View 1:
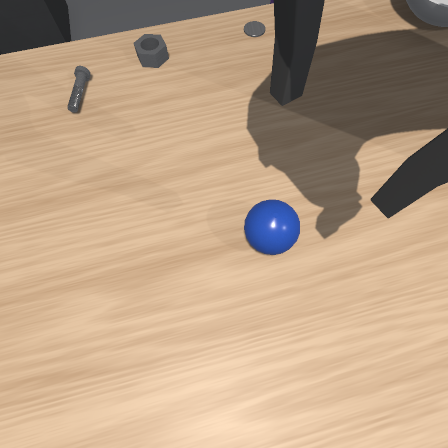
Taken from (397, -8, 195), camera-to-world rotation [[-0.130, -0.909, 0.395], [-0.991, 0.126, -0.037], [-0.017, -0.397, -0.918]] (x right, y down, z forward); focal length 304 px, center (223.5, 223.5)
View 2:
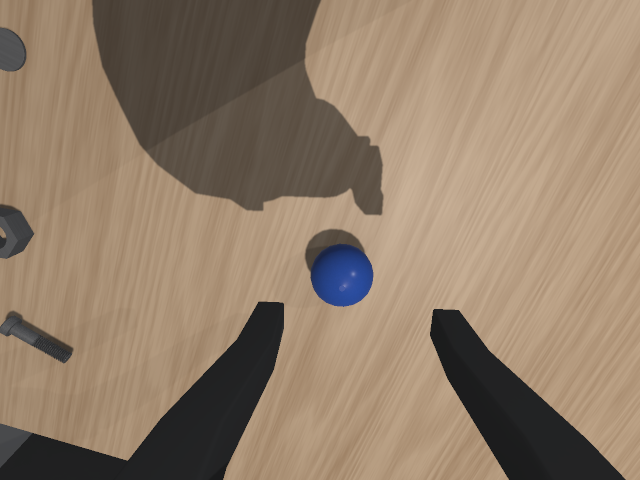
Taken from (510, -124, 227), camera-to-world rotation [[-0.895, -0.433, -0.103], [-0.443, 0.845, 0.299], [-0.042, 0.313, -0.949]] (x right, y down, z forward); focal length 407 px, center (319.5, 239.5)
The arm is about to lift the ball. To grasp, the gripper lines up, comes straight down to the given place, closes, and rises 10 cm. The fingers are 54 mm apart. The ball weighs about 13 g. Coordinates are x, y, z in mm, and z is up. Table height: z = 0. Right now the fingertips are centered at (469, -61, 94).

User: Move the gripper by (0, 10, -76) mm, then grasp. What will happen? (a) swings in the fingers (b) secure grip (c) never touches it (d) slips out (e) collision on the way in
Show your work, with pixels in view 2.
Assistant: Open fingertips: (293, 262) and (391, 266)
Their height above the table: 18 mm
Way in: clear.
The fingers overlap it by 17 mm from their tips.
Width at the pads: 34 mm
Once gripped, the pads press on it head-on.
Weight: about 13 g
Center of mass: (341, 275), 6 mm horizontally from the middle of where it's gripped
The pads can hold that.
Answer: b

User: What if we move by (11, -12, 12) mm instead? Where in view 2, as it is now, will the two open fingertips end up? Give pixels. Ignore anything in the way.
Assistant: (263, 291) and (428, 298)

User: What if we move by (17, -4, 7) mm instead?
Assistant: (241, 296) and (398, 303)
